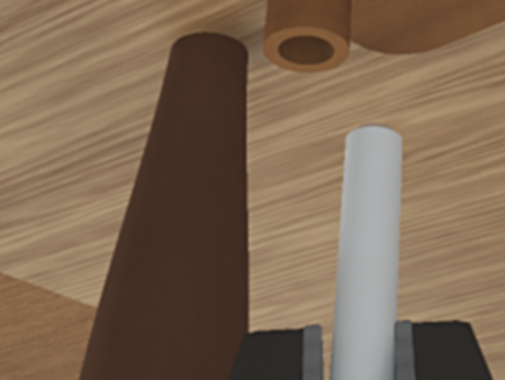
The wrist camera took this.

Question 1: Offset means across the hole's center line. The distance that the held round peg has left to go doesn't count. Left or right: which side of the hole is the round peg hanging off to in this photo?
right

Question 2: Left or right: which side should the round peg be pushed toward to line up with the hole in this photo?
left

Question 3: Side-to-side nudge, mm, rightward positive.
-8 mm

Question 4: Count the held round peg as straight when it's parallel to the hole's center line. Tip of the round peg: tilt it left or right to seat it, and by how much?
Left by 1.9°

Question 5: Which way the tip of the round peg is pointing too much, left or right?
It points too much to the right.

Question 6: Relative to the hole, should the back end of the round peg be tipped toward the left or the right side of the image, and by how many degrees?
Toward the right side, 1.9 degrees
